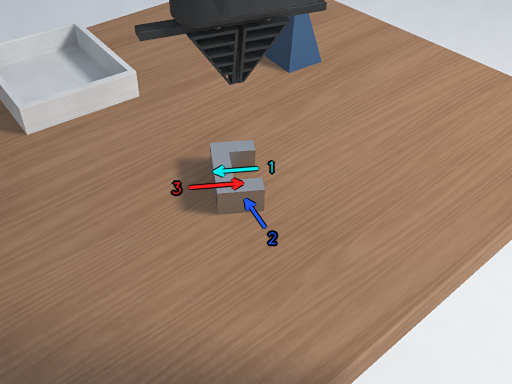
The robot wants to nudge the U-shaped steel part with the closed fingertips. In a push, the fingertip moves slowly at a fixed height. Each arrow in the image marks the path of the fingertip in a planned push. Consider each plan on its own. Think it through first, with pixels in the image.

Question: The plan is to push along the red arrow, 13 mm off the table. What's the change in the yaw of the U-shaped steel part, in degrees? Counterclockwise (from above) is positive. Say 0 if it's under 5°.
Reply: Center of mass: (231, 176)
Path: (190, 187) to (241, 183)
Looking along the push, its line passes 12 mm right of the center of mass.
Pushing on the right turns it counterclockwise.
Answer: 39

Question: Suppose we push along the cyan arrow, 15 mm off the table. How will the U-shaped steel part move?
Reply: Center of mass: (231, 176)
Path: (257, 168) to (214, 171)
Looking along the push, its line passes 7 mm right of the center of mass.
Pushing on the right turns it counterclockwise.
Answer: It slides, and turns counterclockwise by about 15° (seen from above).
